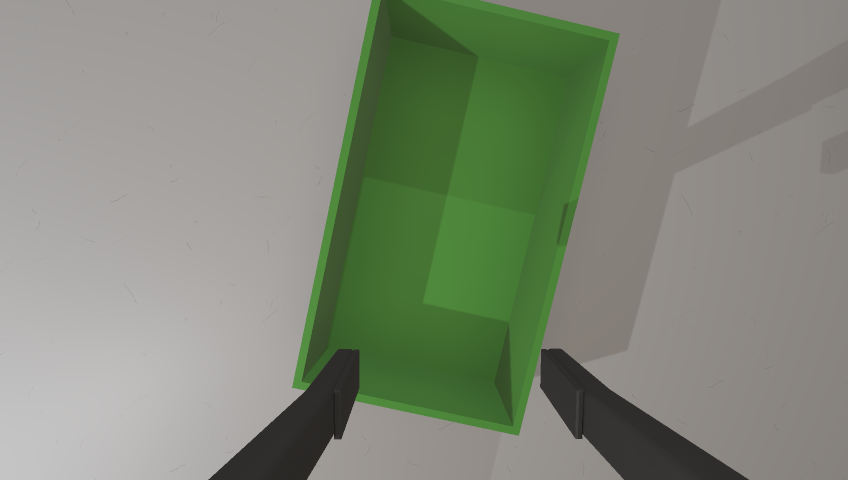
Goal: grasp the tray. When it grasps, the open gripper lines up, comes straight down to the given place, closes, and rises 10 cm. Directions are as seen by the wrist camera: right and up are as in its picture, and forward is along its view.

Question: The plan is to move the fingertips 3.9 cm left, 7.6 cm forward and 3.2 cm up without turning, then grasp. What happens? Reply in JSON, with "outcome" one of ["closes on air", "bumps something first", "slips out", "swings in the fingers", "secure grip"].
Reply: {"outcome": "secure grip"}

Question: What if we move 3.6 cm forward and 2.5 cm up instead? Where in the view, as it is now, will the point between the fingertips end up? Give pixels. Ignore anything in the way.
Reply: [444, 282]
